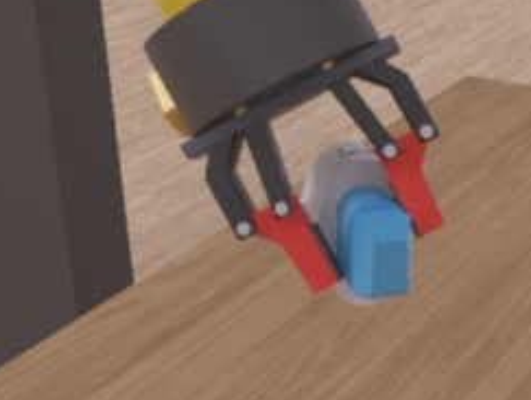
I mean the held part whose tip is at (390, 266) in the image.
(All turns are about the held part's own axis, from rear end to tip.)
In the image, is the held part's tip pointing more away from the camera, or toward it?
toward

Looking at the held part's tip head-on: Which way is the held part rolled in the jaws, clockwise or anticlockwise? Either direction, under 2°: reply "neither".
clockwise

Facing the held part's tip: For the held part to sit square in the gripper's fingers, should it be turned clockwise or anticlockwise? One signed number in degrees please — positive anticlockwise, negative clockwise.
29

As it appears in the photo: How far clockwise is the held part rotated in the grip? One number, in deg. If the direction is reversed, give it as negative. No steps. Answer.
29
